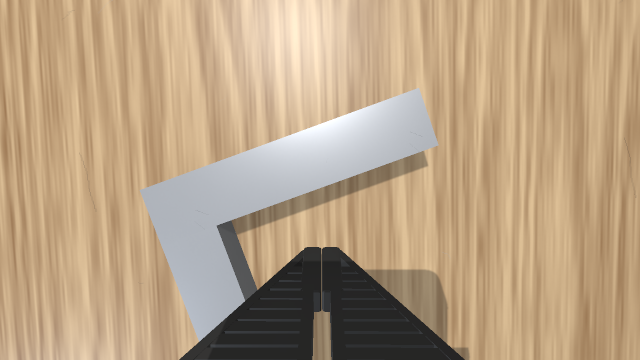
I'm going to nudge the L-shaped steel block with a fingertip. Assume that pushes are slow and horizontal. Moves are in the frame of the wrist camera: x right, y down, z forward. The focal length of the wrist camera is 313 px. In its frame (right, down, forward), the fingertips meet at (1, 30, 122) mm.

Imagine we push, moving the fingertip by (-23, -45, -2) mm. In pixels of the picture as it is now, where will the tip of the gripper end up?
(262, 139)

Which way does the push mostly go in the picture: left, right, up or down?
up

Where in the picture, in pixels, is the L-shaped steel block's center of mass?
(268, 203)

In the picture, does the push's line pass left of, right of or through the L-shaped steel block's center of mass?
Right of it

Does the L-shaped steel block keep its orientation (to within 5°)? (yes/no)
no
